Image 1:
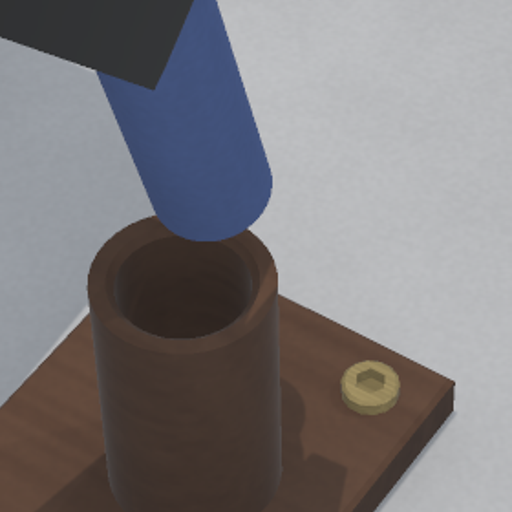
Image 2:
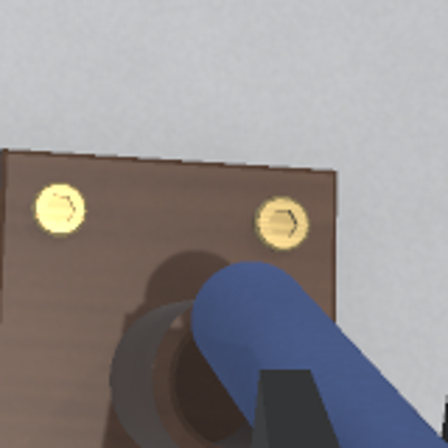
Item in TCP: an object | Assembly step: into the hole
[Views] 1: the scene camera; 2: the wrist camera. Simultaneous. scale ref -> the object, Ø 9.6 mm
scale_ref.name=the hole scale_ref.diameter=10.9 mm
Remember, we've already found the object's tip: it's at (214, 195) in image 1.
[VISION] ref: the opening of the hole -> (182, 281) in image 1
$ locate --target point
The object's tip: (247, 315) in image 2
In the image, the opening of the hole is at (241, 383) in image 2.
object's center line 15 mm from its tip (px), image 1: (178, 96)
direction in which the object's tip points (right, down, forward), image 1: [0.07, 0.41, 0.91]
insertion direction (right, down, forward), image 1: [-0.06, 0.63, 0.78]
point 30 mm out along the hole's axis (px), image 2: (325, 384)
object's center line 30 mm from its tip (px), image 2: (337, 428)
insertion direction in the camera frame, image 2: [0.00, 0.22, 0.98]
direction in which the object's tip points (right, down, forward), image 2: [0.00, -0.07, 1.00]
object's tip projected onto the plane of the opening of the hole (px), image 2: (235, 316)
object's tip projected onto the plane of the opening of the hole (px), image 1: (216, 235)

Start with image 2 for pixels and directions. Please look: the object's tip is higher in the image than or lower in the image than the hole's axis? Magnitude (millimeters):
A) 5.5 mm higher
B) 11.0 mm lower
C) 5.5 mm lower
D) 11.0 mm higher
A

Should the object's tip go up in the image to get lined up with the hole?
no

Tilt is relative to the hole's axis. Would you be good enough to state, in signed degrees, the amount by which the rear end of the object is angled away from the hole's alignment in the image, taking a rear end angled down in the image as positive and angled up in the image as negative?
+16°

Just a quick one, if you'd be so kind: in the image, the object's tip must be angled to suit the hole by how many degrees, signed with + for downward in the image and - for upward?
+16°
